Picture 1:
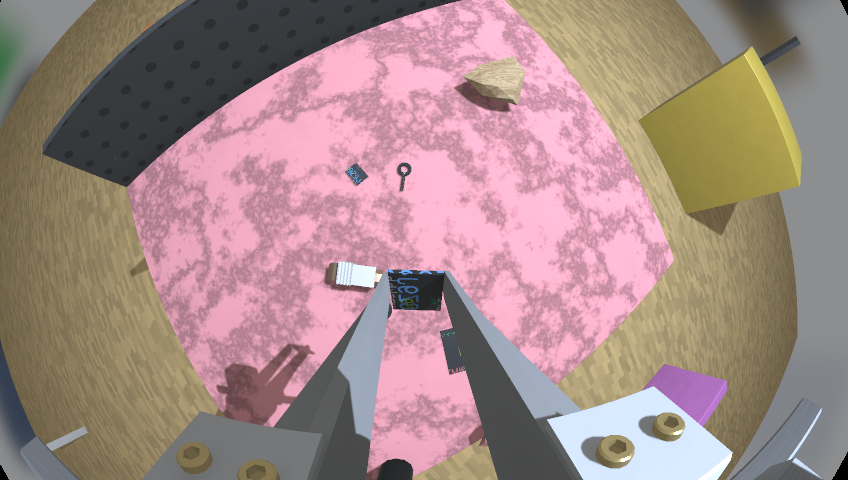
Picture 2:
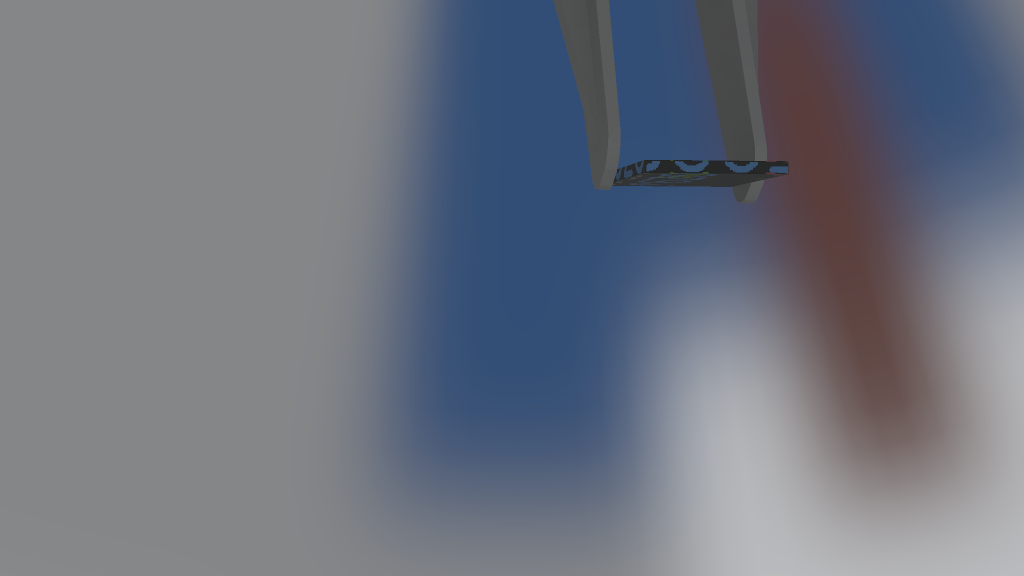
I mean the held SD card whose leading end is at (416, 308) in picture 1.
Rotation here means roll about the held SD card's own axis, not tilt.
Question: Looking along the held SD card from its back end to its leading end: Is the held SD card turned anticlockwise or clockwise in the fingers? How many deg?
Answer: Clockwise, 5 deg

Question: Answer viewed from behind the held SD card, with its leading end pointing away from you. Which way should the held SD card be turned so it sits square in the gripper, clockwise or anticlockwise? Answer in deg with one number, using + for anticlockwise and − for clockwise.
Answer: 5

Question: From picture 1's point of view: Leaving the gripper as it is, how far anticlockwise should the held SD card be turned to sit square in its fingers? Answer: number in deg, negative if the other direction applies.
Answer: 5
